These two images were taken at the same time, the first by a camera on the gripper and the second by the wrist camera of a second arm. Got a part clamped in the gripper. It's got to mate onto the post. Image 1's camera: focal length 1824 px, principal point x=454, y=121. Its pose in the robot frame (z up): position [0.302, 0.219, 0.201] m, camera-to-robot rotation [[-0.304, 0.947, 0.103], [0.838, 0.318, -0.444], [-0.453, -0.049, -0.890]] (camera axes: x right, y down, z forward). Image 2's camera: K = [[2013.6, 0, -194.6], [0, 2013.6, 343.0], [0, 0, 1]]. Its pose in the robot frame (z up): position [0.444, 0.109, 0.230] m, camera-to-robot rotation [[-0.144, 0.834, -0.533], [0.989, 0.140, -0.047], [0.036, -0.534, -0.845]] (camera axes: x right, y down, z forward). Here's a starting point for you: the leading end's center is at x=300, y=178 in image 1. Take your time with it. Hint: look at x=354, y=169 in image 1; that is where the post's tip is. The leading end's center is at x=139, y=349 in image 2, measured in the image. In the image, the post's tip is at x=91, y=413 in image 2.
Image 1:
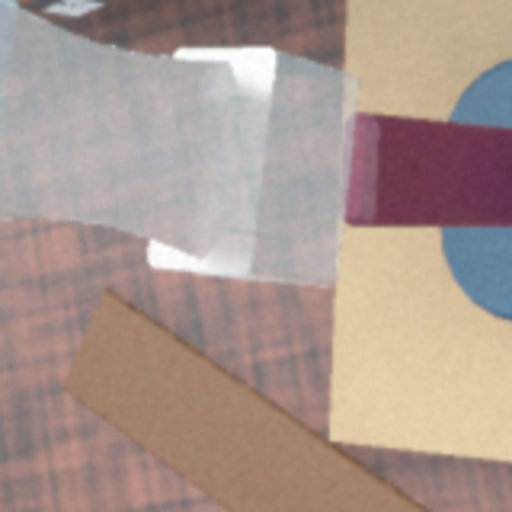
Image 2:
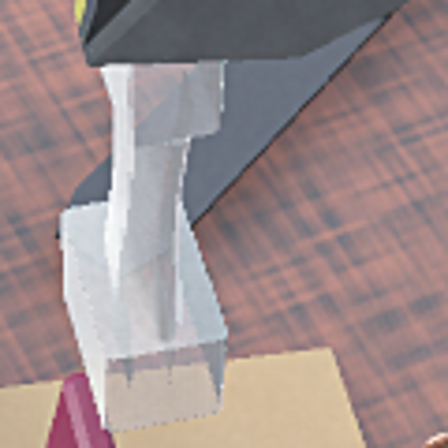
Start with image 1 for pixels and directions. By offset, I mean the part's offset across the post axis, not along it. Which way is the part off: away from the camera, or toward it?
toward

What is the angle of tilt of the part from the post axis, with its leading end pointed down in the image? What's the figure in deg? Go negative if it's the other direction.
6

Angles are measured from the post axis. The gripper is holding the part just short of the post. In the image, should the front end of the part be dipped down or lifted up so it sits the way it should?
up

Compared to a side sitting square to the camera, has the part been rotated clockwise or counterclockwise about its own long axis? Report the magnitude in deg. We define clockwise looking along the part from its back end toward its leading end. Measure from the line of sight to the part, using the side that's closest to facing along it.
counterclockwise, 8 deg

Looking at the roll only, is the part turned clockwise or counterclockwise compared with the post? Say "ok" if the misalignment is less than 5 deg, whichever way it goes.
ok

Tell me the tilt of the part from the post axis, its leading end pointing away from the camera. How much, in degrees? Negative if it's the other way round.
-7

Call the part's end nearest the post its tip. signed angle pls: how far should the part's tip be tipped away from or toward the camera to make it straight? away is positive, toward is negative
+7°
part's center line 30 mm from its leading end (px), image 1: x=65, y=126
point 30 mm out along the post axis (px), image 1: x=180, y=160
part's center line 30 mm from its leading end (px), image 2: x=147, y=150
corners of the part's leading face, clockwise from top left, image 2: x=61, y=287, x=172, y=266, x=223, y=414, x=105, y=436
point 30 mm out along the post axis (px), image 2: x=139, y=257
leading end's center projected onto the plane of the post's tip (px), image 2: x=116, y=419
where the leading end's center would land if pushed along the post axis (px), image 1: x=376, y=181
